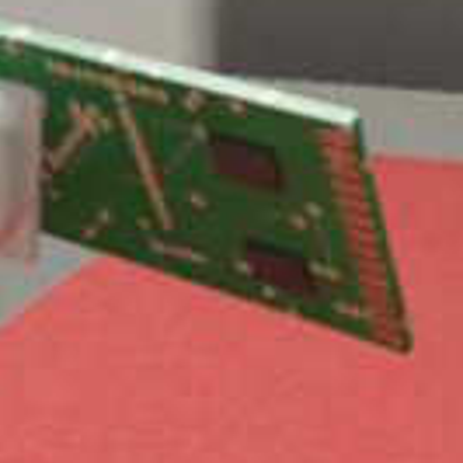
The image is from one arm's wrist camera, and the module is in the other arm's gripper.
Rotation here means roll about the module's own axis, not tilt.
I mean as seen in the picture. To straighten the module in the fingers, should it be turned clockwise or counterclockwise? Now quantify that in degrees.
31° clockwise
